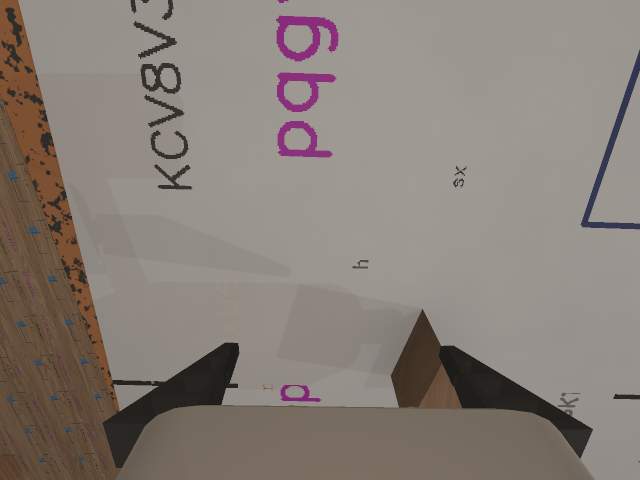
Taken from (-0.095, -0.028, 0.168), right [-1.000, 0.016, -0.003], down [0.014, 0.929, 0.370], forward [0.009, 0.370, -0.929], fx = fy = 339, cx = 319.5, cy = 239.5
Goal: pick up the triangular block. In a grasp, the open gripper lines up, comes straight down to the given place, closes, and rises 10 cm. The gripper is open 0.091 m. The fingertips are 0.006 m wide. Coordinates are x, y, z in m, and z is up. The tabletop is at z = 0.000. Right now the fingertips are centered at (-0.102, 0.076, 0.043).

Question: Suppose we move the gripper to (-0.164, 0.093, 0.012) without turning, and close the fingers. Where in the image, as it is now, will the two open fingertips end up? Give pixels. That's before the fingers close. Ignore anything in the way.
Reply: (366, 334) and (529, 337)

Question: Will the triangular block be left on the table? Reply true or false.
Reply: false
